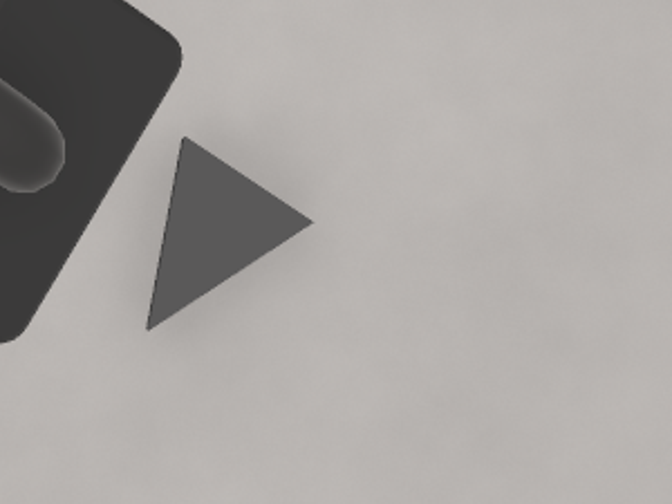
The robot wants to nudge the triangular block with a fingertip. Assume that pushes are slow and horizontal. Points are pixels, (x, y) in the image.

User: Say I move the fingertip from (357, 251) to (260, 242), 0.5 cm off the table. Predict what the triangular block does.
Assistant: It slides, and turns counterclockwise by about 25° (seen from above).
